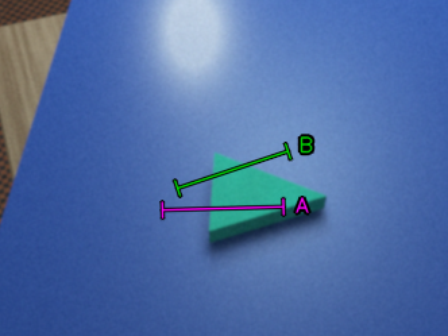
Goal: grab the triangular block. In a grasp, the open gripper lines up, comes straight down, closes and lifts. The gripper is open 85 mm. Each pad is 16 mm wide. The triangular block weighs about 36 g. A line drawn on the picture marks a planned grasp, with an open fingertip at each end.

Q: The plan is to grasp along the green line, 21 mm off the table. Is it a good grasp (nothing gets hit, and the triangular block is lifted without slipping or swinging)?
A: No.
